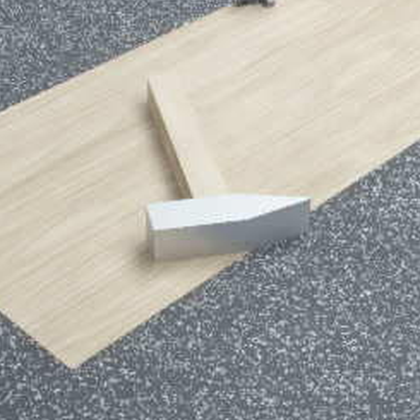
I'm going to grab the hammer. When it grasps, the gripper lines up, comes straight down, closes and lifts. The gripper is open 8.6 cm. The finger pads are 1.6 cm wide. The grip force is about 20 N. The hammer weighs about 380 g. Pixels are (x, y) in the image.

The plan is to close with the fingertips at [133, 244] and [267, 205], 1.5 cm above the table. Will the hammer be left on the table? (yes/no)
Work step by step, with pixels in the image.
Way in: a finger hits the hammer at [271, 196].
Answer: yes
